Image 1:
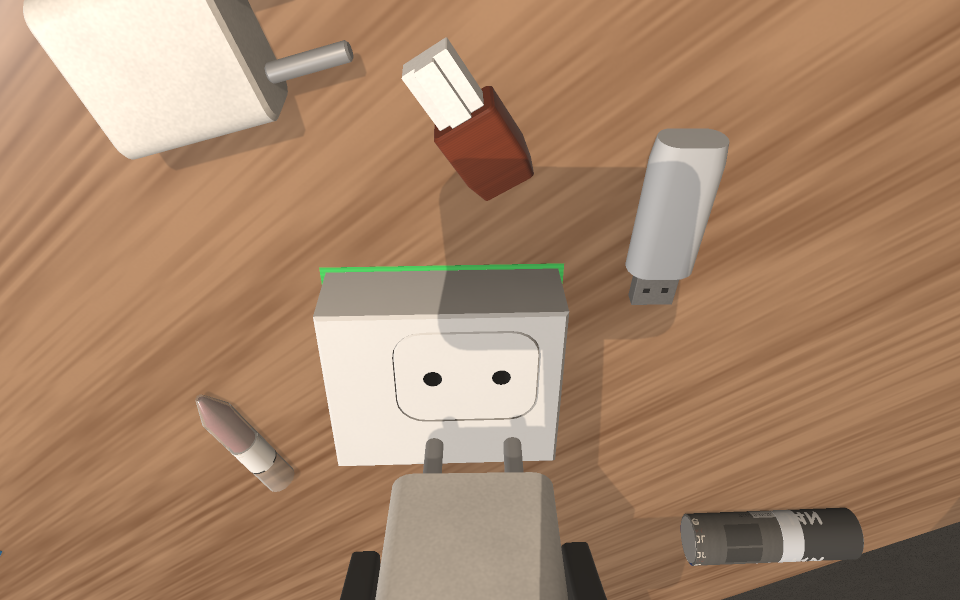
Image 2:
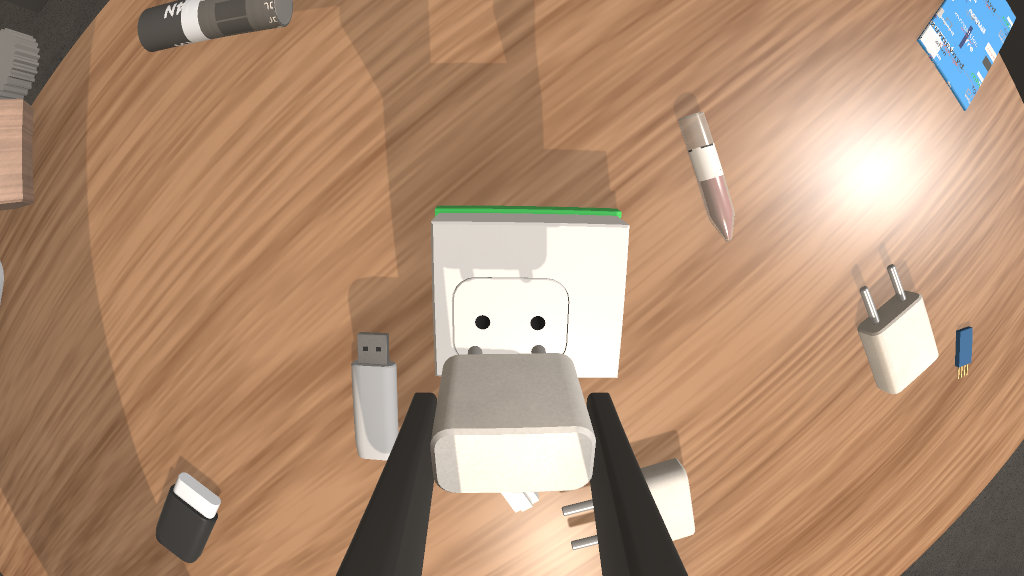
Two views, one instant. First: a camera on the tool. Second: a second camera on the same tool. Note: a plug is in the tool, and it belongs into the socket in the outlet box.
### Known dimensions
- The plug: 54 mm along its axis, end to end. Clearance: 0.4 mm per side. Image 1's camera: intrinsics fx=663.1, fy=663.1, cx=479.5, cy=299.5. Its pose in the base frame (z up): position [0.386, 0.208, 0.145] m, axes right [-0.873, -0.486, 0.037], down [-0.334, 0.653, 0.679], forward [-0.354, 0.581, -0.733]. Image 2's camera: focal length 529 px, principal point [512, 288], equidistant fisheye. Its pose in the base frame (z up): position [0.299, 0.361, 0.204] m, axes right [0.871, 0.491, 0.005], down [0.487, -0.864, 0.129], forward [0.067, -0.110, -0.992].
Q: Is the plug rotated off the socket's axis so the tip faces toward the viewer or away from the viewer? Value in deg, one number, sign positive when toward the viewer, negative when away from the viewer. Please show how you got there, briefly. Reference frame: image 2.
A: If it were straight, the plug would be seen about 23° from end-on
It's seen about 27° from end-on
Its back end leans 27 - 23 = 4° away from the viewer, so its tip points toward the viewer
Final answer: 4
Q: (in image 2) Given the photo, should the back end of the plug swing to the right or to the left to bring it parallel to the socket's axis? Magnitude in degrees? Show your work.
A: Tip at [506, 351]
50 mm back along its center line: [513, 454]
If it were straight, that would be at [505, 440]
The difference has a component of 8.0 px to the right
At about 4.63 px/mm, that's 8.0 / 4.63 = 1.7 mm
Its back end leans asin(1.7 / 50) = 2° that way, so its tip points to the left
Final answer: Left, 2°
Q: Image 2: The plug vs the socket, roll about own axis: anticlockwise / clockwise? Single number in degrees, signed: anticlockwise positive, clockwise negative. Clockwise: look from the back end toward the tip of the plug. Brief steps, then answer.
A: Across its tip, its midline runs from [468, 351] to [545, 350]
Matched to the socket, that would run from [468, 351] to [545, 351]
So it's rolled about 1° anticlockwise
Final answer: 1
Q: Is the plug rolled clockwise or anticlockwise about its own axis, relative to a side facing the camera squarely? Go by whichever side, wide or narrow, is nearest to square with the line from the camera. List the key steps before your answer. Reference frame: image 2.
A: Across its tip, its midline runs from [468, 351] to [545, 350]
Square to the camera, that would run from [468, 353] to [545, 348]
So it's rolled about 3° clockwise
Final answer: Clockwise
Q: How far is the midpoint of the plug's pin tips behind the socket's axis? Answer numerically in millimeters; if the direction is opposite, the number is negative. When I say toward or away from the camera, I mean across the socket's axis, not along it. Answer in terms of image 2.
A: 0.4
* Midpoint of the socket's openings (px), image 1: [467, 378]
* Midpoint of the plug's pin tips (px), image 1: [473, 442]
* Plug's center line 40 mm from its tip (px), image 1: [472, 585]
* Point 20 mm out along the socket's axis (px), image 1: [468, 431]
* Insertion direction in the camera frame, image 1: [-0.04, -0.56, 0.82]
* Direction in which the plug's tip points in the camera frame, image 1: [0.00, -0.50, 0.87]
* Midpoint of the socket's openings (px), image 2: [510, 322]
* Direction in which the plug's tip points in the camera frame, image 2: [-0.04, -0.35, 0.94]
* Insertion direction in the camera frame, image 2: [0.00, -0.27, 0.96]
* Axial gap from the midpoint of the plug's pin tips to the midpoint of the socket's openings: 24.4 mm
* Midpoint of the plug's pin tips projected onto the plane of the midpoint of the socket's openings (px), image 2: [507, 323]
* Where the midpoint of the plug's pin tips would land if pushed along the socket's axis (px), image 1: [470, 377]
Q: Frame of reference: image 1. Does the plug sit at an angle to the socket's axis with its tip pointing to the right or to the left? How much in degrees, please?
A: Right, 2°
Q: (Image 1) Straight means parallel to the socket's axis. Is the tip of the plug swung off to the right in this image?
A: Yes.
